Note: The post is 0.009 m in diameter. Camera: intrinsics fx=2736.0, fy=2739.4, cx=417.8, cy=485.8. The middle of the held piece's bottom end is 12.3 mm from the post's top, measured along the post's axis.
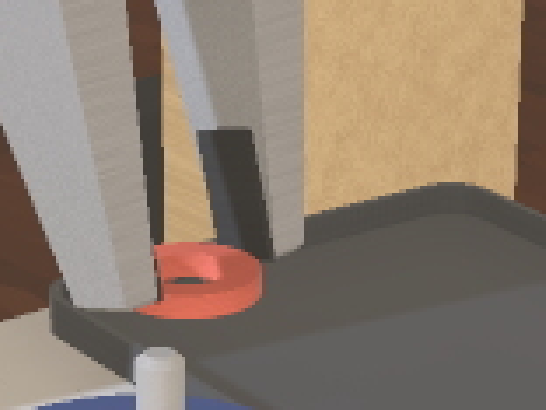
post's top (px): (160, 352)
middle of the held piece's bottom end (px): (188, 292)
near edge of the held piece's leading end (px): (189, 320)
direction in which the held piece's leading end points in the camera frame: [-0.03, 0.90, 0.43]
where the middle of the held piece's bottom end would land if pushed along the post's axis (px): (189, 355)
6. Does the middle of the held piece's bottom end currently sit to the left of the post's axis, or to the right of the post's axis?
right
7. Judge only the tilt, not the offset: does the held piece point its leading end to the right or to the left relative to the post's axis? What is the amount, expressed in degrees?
0°
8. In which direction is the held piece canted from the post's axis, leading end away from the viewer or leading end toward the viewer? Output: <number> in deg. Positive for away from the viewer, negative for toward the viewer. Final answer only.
-1
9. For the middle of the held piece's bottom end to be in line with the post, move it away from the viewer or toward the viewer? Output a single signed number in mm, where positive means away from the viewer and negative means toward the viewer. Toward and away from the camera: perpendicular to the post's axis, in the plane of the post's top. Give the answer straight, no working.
1.3
